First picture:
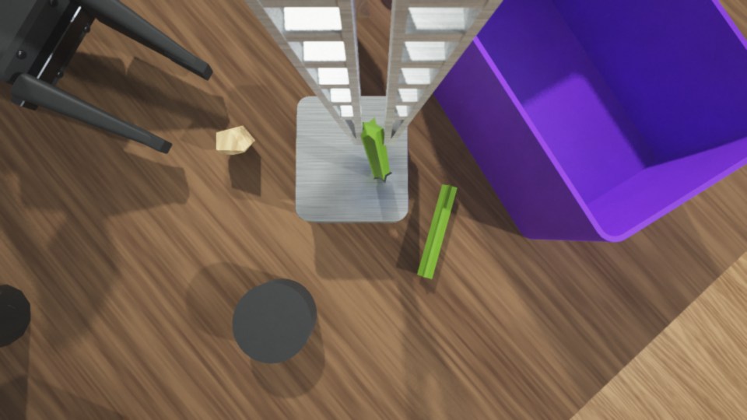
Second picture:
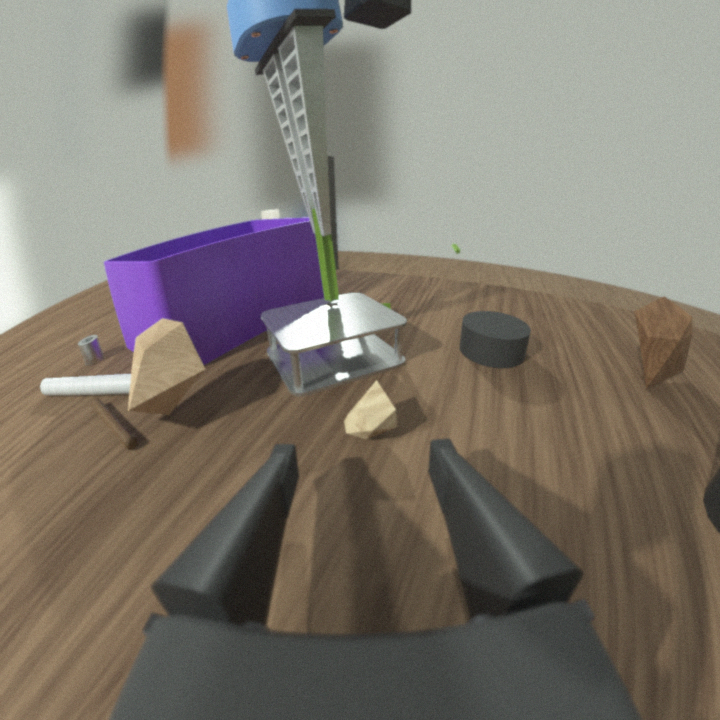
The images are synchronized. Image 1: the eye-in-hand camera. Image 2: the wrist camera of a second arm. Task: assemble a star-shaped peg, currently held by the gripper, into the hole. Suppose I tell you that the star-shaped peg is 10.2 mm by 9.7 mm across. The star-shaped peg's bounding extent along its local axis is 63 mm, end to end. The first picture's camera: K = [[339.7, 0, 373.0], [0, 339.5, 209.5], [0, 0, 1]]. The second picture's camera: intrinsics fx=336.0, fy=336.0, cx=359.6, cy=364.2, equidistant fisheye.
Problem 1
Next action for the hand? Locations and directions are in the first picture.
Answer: Tilt the star-shaped peg's back end 5.1° right and 6.3° down in the image, pivoting on its tip. Shift the star-shaped peg 0.6 mm right. Then push it straight in.
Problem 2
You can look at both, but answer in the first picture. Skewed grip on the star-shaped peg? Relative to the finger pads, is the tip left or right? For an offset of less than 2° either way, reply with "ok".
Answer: right
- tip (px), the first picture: [381, 172]
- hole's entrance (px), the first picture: [381, 172]
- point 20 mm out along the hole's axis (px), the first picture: [382, 166]
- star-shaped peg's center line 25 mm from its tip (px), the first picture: [377, 158]
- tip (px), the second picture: [332, 298]
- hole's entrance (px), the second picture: [332, 304]
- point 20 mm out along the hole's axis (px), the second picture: [330, 276]
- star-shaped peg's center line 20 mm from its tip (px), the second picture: [328, 271]
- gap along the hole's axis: 4.1 mm
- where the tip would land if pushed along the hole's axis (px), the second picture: [332, 304]
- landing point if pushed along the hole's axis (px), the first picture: [380, 173]
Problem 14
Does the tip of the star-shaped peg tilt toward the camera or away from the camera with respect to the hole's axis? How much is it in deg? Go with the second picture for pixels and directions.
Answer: away, 7.2°
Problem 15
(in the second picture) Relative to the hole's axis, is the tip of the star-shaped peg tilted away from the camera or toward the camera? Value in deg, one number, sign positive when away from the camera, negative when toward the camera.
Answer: 7.2
